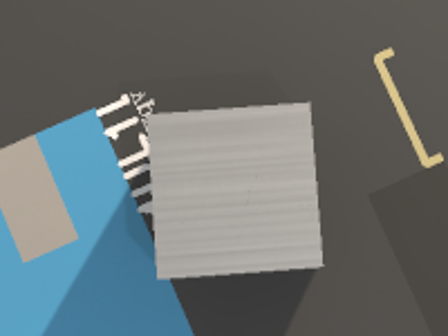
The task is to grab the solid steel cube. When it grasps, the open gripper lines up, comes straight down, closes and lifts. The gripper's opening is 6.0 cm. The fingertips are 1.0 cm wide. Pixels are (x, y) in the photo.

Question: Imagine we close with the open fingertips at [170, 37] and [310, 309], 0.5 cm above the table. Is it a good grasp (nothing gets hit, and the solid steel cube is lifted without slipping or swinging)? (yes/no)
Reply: yes
